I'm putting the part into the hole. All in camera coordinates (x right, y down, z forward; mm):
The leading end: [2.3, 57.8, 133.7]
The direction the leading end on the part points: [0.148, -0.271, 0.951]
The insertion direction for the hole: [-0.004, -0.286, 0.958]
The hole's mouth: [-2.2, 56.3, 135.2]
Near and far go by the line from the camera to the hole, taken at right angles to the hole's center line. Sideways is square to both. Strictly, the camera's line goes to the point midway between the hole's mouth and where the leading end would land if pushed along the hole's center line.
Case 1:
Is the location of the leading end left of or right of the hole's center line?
Right
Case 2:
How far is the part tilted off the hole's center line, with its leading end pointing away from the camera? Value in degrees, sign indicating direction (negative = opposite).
1
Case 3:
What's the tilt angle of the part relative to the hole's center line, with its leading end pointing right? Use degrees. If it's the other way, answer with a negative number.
9
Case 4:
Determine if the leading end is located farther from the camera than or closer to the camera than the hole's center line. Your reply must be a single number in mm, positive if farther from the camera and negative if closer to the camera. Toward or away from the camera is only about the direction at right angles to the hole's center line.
1.1
